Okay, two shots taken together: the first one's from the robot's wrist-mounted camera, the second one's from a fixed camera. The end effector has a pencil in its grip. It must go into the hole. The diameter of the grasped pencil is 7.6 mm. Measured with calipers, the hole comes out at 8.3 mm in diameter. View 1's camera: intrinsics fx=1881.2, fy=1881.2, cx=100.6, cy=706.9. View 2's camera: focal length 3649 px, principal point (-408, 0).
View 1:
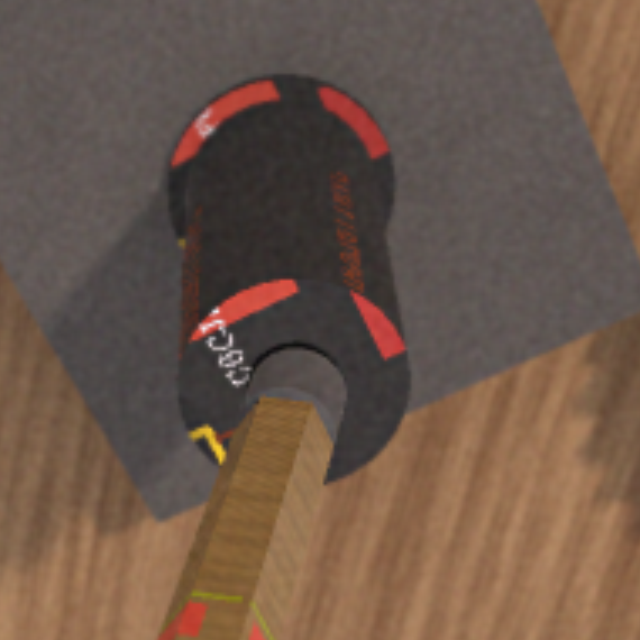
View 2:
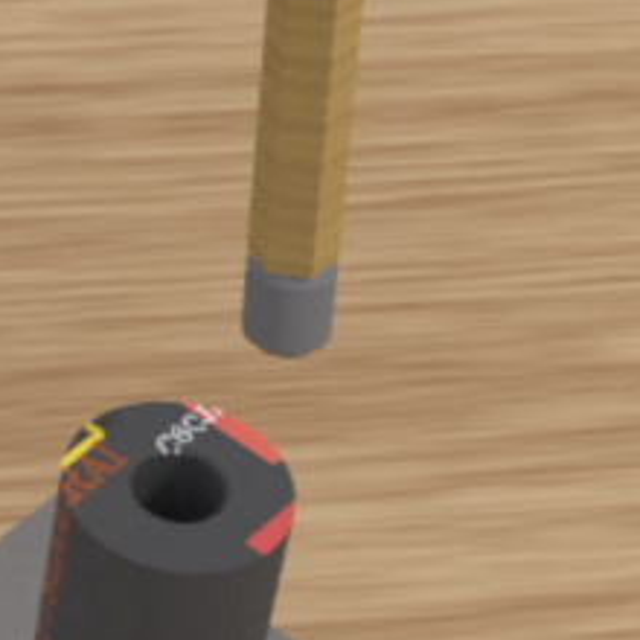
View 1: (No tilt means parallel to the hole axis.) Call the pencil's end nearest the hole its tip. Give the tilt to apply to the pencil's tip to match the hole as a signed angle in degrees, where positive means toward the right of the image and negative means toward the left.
-10°
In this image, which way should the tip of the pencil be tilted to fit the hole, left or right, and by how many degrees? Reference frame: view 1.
Left, 10 degrees
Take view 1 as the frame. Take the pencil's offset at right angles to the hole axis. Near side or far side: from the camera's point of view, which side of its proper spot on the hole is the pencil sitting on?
Near side
